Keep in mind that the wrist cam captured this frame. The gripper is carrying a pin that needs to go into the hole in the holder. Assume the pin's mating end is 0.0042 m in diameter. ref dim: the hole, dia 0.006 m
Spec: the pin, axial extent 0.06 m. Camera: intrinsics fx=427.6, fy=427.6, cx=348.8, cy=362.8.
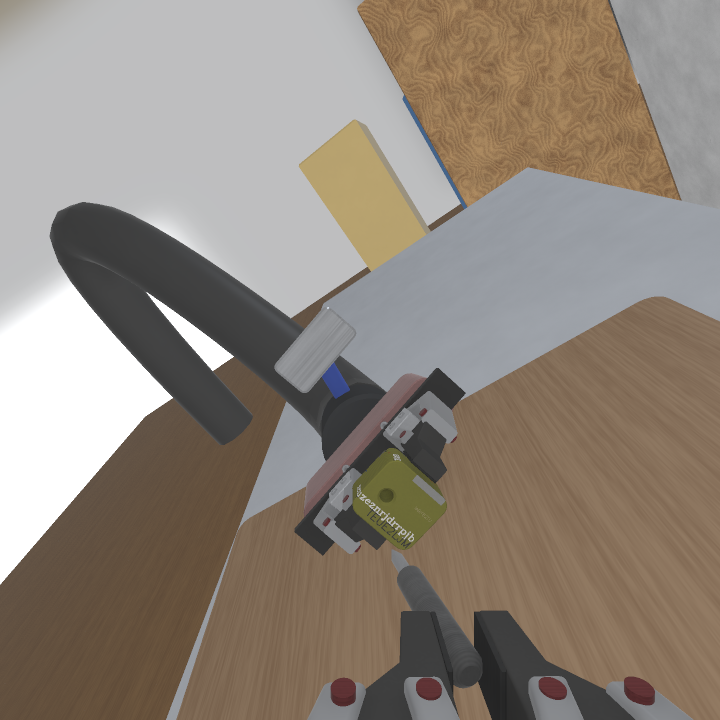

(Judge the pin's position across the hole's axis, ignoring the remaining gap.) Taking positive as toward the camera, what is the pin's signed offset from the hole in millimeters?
-6.7 mm
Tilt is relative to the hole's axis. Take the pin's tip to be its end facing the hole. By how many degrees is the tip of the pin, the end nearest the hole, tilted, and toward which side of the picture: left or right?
11° to the left
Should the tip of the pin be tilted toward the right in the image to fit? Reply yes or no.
yes
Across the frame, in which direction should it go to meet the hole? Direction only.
right
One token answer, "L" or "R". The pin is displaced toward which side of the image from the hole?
L
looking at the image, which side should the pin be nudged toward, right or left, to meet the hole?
right
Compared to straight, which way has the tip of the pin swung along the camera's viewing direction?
Away from the camera
